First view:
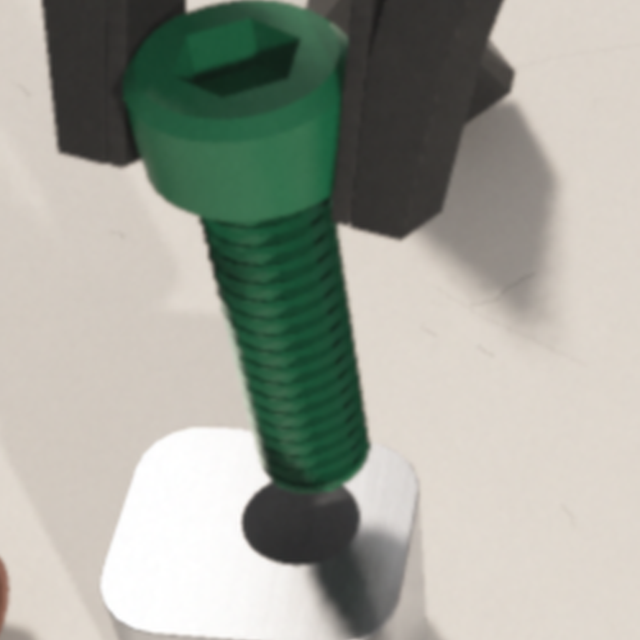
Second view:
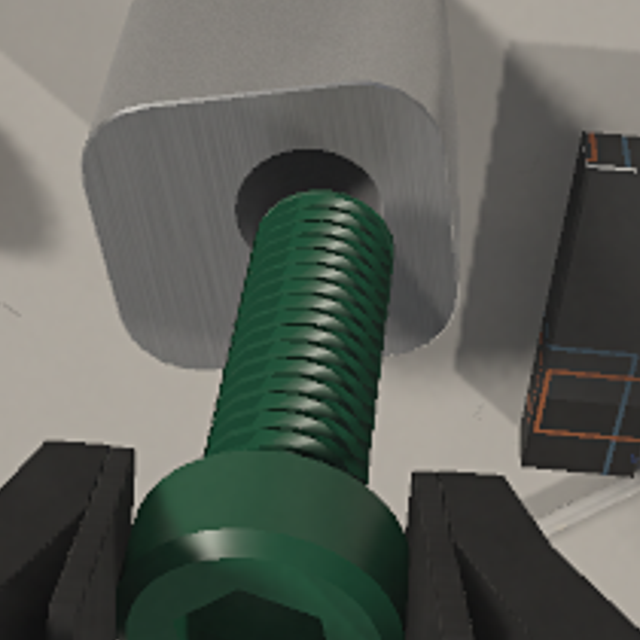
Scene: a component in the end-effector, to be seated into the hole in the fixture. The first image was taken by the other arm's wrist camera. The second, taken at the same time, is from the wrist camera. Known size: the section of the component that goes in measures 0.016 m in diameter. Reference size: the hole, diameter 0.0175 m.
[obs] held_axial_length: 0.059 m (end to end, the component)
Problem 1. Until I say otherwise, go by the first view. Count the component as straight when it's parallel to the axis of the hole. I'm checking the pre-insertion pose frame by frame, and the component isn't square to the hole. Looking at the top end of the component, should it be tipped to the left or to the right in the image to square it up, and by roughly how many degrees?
To the right, about 2.1°
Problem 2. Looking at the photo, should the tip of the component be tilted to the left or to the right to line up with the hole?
To the left.
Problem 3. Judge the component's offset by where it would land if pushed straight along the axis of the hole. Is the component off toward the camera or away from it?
away
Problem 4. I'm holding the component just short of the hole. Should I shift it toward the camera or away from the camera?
I should shift it toward the camera.
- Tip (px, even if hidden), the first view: [315, 454]
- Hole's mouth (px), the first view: [300, 518]
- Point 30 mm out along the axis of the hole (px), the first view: [274, 362]
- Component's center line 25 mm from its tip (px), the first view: [286, 311]
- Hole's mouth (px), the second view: [309, 213]
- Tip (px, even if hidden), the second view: [324, 247]
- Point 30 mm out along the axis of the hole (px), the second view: [289, 375]
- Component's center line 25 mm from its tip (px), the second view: [299, 391]
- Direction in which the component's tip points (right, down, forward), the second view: [0.14, -0.66, 0.74]
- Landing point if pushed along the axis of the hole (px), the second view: [330, 193]
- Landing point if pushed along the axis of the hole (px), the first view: [322, 507]
